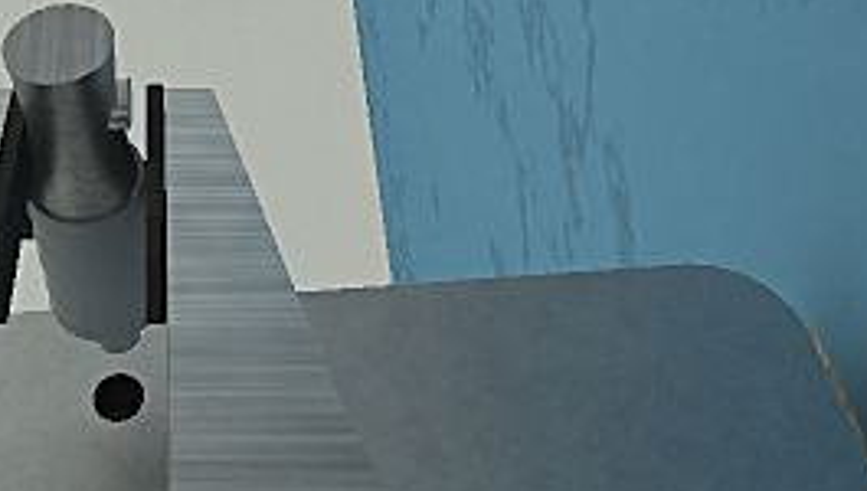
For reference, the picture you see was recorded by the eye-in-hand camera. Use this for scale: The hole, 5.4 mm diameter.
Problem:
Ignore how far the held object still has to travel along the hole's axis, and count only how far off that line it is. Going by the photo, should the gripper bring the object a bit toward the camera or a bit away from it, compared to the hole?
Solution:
A bit toward the camera, 1 mm.
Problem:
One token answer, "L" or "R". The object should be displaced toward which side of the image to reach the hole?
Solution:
L
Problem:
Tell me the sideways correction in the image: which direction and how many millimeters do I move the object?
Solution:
Left, 1 mm
